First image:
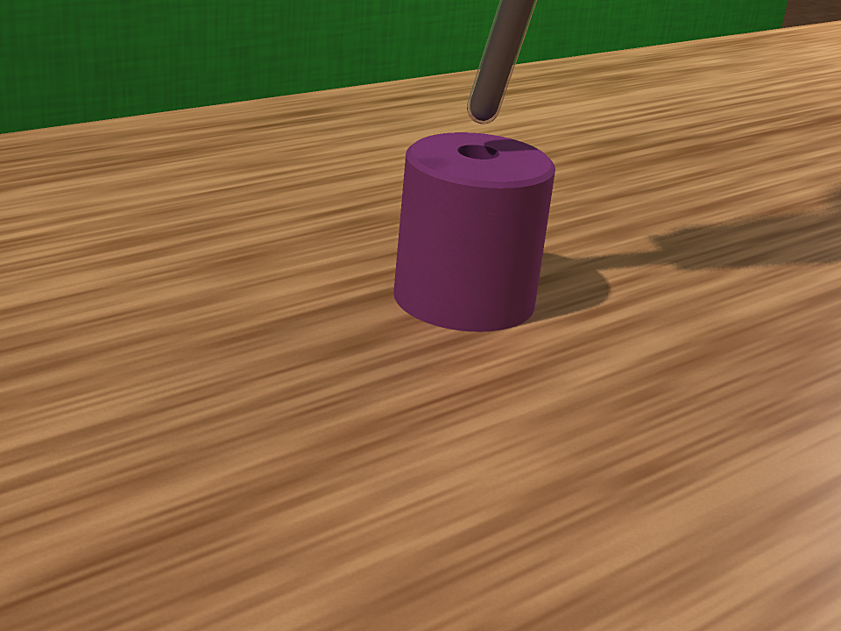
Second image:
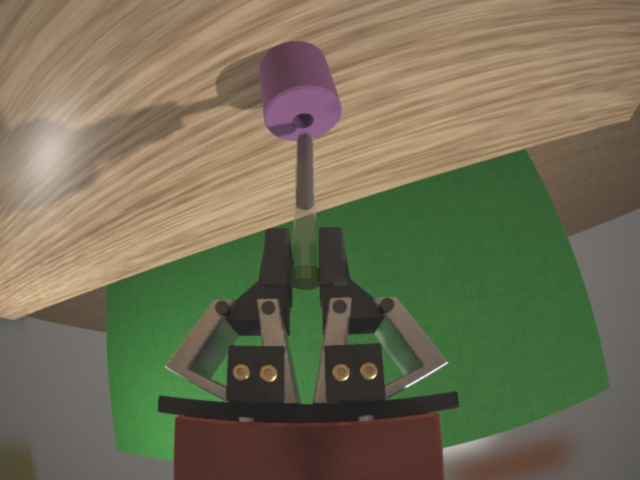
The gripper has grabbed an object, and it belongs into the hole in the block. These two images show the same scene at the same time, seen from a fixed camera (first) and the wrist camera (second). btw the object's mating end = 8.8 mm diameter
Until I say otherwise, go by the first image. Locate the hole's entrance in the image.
x=478, y=152

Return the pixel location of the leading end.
x=478, y=121

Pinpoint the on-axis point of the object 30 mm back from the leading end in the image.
x=513, y=15

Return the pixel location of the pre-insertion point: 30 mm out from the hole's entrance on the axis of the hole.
x=491, y=40

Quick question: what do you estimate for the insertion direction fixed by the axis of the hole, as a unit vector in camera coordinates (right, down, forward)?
[-0.09, 0.89, 0.45]

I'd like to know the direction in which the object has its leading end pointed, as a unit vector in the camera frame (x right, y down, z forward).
[-0.27, 0.81, 0.52]

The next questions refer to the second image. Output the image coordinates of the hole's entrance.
x=303, y=121

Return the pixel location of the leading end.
x=305, y=135

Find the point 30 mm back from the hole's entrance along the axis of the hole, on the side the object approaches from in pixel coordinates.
x=312, y=167

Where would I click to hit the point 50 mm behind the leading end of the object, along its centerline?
x=304, y=215

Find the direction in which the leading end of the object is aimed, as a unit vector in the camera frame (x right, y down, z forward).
[-0.03, -0.85, 0.52]

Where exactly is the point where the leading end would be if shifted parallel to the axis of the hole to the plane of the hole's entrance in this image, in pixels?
x=302, y=124

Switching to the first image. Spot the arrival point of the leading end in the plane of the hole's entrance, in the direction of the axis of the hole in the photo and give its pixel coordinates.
x=475, y=148

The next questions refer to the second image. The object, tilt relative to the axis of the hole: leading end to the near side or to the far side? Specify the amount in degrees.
Far side, 9°

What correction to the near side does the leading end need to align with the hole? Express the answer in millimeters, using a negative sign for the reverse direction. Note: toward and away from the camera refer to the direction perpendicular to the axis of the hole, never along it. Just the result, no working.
3

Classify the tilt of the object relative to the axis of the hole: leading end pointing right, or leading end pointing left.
Right

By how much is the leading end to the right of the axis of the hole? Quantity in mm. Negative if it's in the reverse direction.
0

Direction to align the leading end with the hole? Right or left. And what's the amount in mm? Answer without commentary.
0 mm
